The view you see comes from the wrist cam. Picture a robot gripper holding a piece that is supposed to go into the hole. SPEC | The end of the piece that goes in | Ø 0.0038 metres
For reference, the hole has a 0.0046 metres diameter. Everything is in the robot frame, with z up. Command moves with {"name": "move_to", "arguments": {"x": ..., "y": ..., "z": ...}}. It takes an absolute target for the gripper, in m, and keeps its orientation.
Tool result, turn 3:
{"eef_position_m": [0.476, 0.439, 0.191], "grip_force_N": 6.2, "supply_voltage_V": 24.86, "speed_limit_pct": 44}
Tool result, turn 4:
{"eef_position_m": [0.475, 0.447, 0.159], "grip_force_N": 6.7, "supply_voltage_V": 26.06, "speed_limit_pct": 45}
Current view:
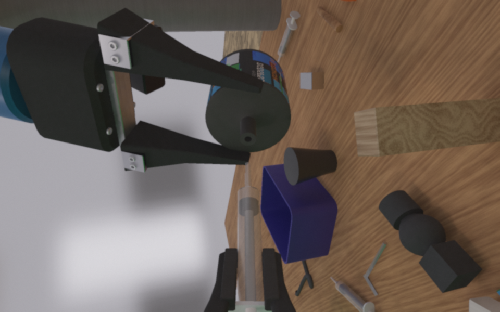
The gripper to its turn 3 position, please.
{"name": "move_to", "arguments": {"x": 0.476, "y": 0.439, "z": 0.191}}
